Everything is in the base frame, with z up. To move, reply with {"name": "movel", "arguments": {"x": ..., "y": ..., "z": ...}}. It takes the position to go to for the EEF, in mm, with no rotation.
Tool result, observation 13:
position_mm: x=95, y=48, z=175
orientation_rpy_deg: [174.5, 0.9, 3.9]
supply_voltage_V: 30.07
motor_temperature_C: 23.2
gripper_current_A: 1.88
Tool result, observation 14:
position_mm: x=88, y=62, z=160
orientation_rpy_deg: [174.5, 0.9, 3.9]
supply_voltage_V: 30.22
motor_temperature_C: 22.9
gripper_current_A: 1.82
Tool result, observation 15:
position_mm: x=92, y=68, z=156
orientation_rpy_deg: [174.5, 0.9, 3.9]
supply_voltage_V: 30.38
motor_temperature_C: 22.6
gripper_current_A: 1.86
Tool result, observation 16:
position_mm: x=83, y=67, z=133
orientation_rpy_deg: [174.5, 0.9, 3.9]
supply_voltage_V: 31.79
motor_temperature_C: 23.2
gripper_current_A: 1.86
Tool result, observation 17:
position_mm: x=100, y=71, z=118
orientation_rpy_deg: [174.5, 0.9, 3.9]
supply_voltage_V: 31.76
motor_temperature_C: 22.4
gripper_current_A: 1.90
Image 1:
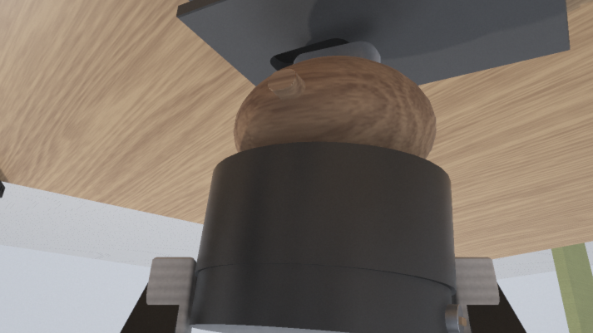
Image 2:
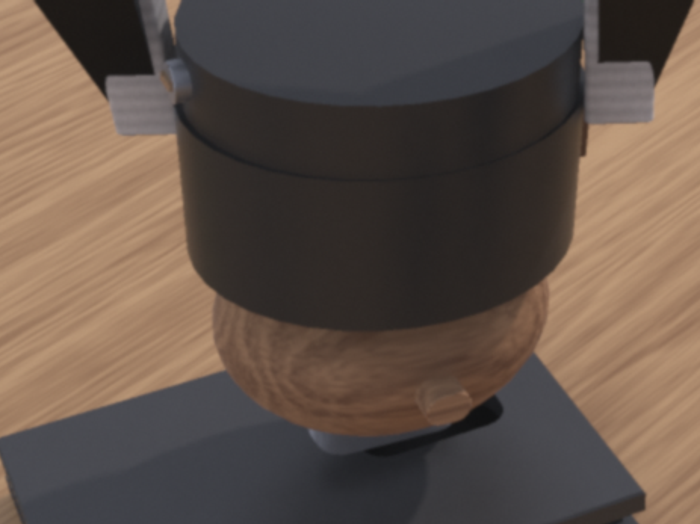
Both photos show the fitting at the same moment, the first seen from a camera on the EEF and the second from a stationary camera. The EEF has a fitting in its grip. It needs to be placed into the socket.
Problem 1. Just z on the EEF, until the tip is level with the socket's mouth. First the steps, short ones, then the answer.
Now at x=100, y=71, z=118
Move by x=0, y=0, z=-3
x: 100 + 0 = 100
y: 71 + 0 = 71
z: 118 - 3 = 115
Final answer: {"name": "movel", "arguments": {"x": 100, "y": 71, "z": 115}}
